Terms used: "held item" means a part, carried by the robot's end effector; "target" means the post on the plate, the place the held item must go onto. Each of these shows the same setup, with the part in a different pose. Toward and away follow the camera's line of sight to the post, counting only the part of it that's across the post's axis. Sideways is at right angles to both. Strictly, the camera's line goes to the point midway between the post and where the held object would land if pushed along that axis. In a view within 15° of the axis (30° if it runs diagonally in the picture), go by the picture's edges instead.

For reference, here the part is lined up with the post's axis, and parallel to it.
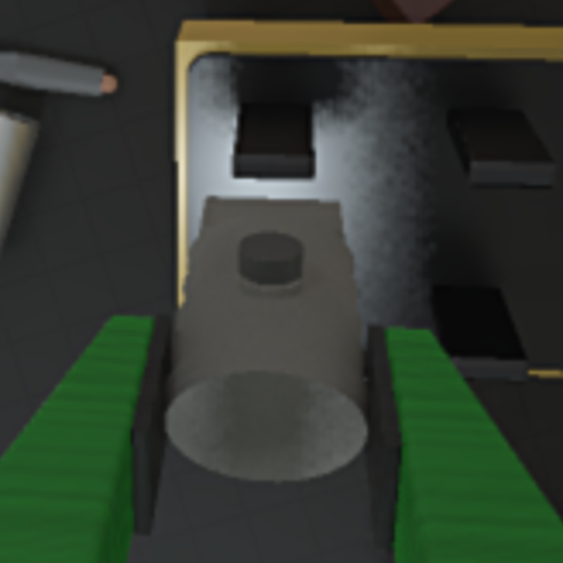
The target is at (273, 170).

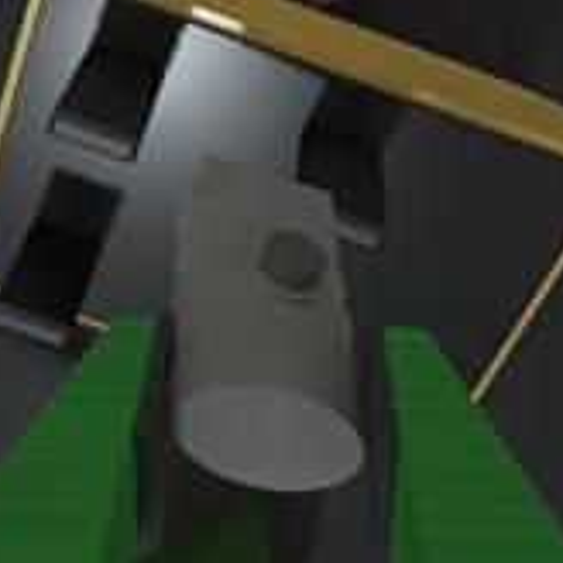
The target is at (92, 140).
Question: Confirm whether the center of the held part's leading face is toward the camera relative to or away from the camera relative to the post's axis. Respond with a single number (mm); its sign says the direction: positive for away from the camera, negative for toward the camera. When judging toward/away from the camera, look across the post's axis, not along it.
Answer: +0.8
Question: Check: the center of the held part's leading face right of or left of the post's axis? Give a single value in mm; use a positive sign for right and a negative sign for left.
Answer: +32.5
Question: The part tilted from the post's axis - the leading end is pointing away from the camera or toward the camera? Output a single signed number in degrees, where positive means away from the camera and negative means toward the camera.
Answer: 0
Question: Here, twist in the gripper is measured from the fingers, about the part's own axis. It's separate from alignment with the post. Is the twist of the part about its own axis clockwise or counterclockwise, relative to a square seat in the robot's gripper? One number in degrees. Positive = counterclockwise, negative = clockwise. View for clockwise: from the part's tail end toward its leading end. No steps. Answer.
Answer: -20
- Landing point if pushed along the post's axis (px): (257, 191)

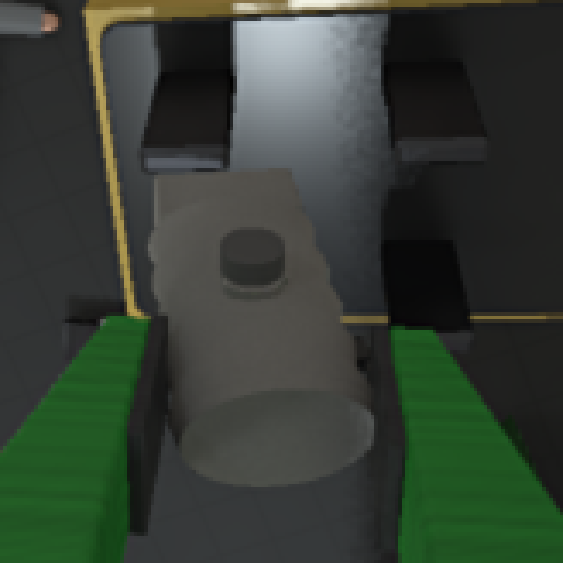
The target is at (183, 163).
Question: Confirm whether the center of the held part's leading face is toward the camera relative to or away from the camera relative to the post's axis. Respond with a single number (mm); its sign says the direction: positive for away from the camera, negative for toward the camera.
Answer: -1.8
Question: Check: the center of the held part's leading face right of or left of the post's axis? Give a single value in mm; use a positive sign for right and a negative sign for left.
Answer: +8.3
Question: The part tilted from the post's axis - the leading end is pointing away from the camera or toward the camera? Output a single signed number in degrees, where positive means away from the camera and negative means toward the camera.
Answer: +3
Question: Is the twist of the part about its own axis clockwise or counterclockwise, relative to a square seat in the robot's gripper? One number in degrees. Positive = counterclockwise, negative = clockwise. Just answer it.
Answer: 0
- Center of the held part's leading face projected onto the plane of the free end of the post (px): (226, 160)

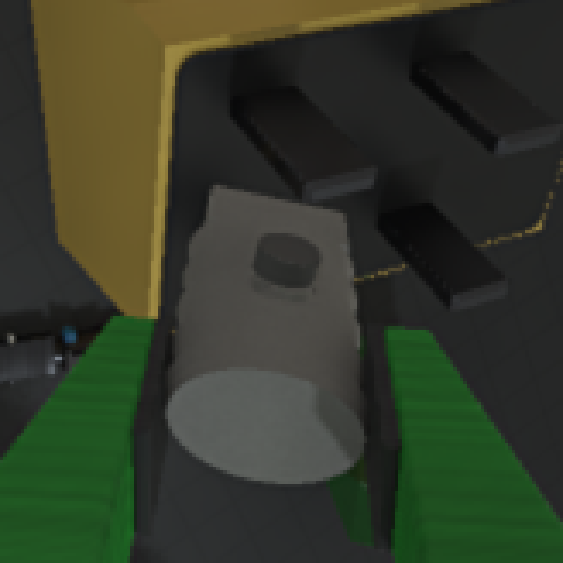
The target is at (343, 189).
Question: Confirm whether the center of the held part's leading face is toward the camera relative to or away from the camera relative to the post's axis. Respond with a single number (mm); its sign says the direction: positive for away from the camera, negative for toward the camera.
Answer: -20.3
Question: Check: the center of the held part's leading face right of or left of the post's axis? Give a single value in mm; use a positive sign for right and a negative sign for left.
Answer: -16.0
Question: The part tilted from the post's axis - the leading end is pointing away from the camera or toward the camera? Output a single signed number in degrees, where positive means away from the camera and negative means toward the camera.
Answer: +30
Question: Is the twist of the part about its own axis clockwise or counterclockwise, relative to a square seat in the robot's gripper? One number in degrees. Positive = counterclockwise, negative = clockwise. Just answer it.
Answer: -11
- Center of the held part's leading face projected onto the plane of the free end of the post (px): (239, 189)

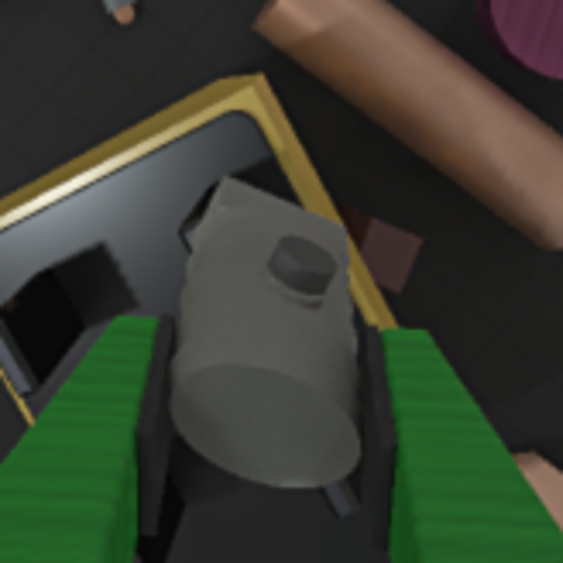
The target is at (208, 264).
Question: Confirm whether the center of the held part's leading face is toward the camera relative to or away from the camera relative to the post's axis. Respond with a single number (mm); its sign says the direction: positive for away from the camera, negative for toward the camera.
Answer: -12.7
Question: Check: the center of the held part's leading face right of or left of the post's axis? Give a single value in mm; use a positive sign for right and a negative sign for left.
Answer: +7.9
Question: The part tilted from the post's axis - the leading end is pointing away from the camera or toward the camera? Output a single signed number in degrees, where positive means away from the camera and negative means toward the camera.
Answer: -7
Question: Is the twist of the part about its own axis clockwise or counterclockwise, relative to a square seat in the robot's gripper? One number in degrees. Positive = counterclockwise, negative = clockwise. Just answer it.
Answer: -23
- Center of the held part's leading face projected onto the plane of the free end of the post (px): (272, 225)

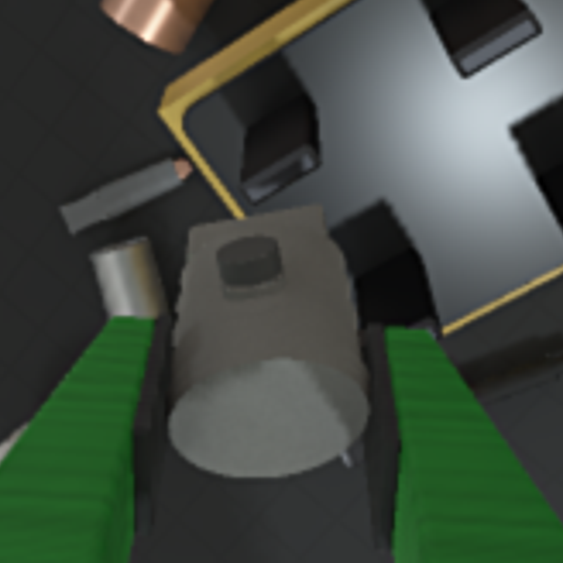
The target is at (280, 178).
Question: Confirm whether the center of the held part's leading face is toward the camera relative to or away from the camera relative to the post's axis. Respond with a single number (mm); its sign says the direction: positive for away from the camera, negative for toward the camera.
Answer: +4.7
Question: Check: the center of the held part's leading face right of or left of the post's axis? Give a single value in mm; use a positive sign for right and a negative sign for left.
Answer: -3.2
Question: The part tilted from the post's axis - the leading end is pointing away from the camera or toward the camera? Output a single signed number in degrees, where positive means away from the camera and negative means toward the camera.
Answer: +5
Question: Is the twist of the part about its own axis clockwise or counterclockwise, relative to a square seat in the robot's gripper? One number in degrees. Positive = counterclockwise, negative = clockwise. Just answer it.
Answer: +12
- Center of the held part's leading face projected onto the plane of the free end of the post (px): (263, 198)

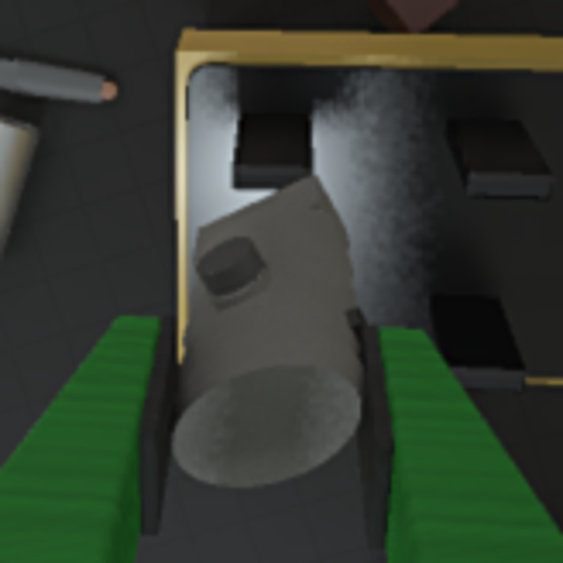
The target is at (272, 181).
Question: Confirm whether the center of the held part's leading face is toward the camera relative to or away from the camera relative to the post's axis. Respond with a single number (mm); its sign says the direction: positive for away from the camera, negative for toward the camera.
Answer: -2.7
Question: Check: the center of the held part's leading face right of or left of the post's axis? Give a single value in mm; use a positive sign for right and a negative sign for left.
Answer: 0.0
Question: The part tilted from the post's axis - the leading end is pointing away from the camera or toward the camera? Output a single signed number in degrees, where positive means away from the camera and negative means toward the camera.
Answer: 0
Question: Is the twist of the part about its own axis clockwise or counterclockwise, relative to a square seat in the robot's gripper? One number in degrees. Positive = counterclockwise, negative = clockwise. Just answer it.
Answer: +29
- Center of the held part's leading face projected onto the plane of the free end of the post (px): (273, 169)

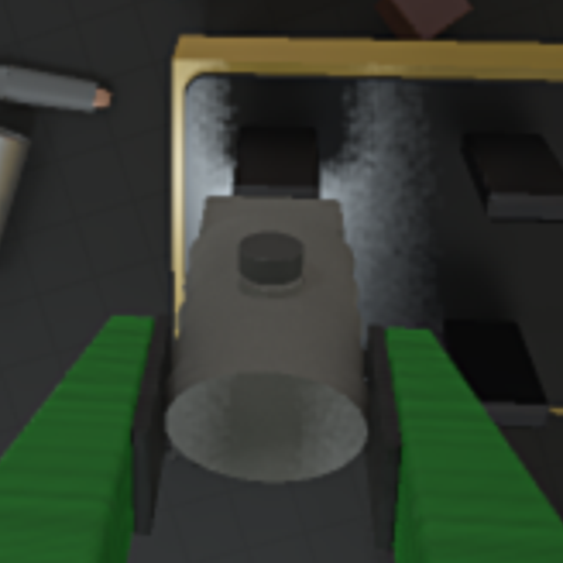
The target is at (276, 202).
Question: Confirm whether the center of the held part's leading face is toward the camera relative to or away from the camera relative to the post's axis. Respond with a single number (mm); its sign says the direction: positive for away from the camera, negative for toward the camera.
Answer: +0.2
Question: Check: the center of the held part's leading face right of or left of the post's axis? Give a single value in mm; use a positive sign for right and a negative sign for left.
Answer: -0.7
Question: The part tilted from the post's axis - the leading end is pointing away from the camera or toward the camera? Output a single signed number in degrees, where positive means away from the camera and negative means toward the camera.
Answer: 0
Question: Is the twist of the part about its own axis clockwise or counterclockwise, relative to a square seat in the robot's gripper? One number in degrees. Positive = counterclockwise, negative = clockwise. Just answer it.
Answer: 0
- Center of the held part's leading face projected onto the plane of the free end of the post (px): (272, 203)
